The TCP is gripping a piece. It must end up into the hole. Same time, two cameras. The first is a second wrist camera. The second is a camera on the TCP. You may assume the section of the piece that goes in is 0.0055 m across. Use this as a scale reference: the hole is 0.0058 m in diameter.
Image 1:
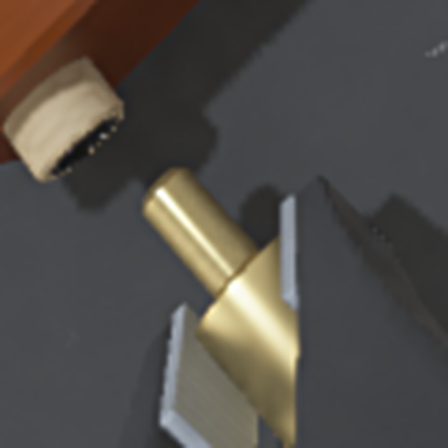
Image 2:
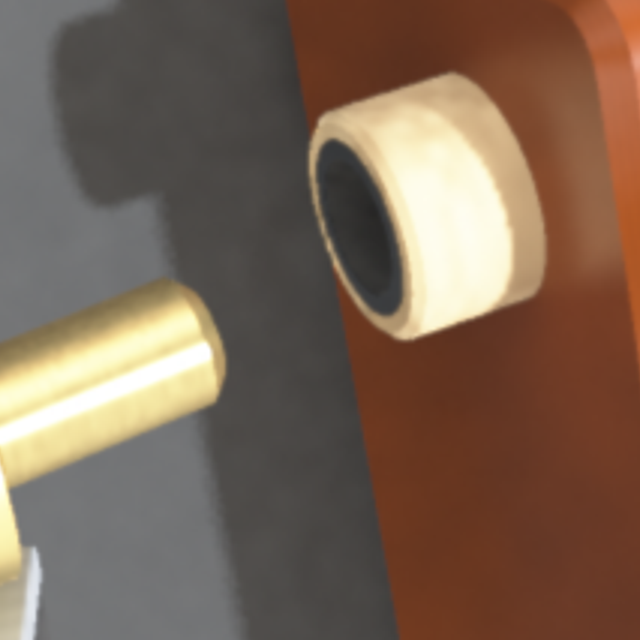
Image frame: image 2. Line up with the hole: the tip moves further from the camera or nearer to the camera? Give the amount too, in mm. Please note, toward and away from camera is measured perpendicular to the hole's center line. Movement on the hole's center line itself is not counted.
nearer, 2.5 mm
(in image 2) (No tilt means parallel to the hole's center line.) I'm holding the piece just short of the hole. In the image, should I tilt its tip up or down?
Down
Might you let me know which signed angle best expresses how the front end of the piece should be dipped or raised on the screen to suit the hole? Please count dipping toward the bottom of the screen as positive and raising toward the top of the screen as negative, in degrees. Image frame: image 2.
+4°
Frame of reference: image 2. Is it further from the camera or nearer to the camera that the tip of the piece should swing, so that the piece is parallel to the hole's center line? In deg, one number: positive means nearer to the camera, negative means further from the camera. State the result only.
-2
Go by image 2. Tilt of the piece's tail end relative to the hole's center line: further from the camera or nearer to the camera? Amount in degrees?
further, 2 degrees
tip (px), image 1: (159, 184)
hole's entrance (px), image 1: (84, 145)
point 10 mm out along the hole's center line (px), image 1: (151, 237)
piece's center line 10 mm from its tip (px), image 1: (235, 271)
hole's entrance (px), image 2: (359, 227)
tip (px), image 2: (204, 332)
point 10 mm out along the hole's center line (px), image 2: (138, 300)
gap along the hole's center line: 7.0 mm
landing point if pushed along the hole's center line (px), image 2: (356, 281)
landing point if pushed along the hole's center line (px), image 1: (112, 121)
